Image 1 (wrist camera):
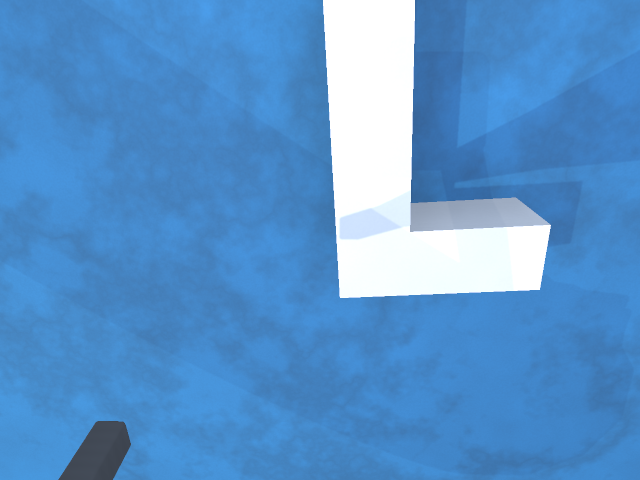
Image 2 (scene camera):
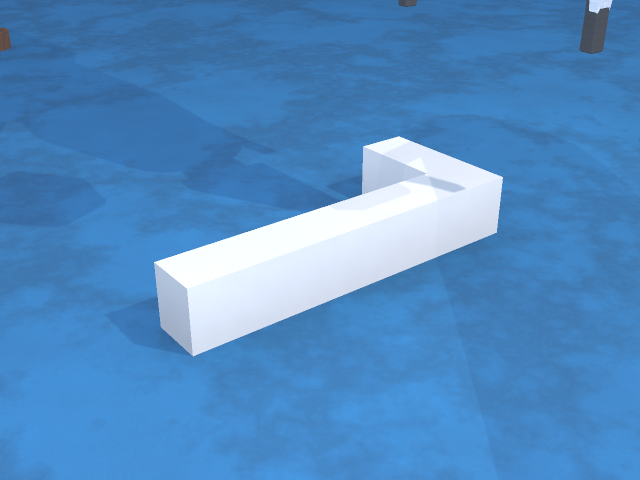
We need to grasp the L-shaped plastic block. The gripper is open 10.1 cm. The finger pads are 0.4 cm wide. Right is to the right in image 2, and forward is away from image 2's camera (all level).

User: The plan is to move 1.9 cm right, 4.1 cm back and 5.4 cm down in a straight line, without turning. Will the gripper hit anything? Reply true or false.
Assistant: false
